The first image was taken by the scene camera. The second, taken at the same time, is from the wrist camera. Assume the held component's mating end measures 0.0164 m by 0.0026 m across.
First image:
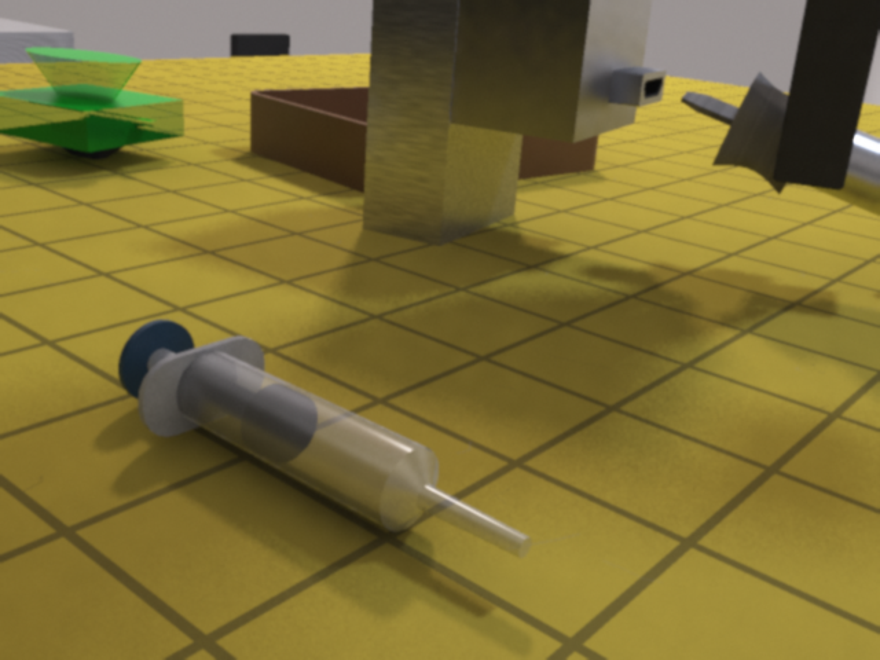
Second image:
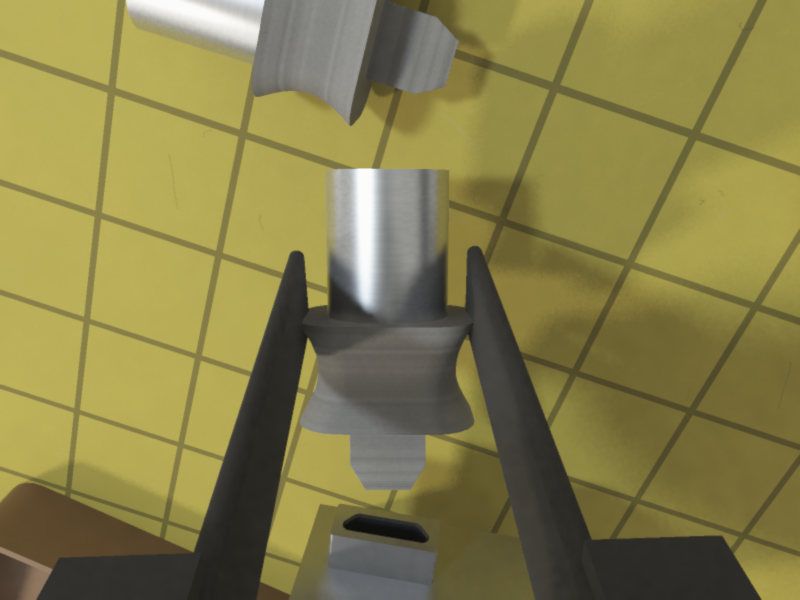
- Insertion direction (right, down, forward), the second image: [-0.11, 0.89, 0.43]
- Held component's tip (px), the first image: [683, 96]
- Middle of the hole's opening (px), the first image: [653, 88]
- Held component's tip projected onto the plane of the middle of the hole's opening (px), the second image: [383, 522]
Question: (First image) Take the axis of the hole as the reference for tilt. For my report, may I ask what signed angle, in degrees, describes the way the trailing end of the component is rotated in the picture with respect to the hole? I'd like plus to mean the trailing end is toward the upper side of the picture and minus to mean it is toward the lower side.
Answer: -15°
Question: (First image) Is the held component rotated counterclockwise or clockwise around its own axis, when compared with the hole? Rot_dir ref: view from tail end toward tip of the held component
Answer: Counterclockwise
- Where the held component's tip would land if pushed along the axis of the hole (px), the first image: [653, 92]
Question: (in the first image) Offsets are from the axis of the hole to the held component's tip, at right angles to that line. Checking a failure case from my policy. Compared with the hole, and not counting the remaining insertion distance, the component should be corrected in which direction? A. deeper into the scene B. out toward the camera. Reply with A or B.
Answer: B
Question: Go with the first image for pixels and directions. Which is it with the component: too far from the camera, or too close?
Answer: Too far from the camera, 1 mm.
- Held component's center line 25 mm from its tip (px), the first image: [759, 127]
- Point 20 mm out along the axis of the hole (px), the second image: [395, 456]
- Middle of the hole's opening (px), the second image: [386, 527]
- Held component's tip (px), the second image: [387, 488]
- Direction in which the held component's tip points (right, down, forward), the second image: [0.00, 0.99, 0.16]
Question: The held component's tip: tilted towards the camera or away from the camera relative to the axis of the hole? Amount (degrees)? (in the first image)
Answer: 10° towards
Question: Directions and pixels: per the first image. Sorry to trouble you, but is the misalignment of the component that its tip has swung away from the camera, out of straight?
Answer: No
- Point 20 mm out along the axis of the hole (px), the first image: [716, 96]
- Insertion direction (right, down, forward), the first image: [-0.86, -0.23, 0.44]
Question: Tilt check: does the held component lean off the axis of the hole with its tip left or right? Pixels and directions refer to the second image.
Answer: Right
